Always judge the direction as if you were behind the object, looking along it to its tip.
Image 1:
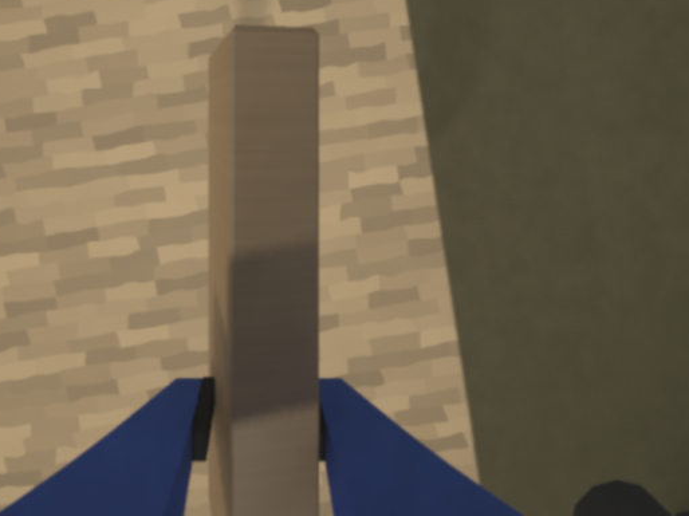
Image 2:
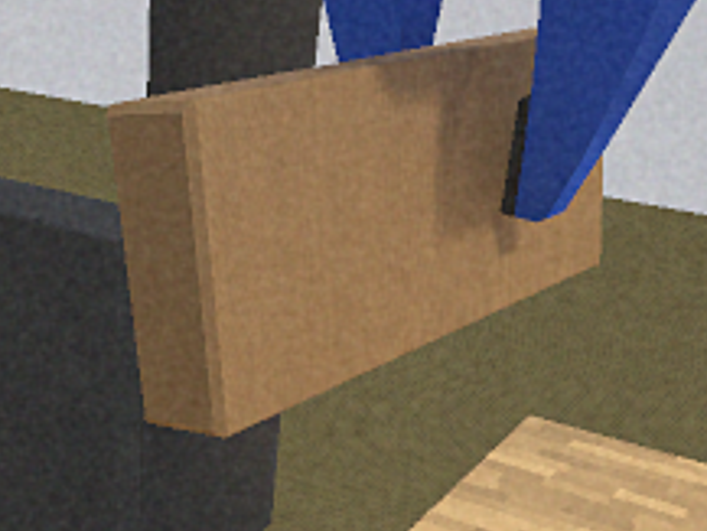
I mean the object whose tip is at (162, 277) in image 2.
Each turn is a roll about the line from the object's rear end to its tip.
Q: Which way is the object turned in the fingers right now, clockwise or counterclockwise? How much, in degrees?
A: Clockwise, 10.8°
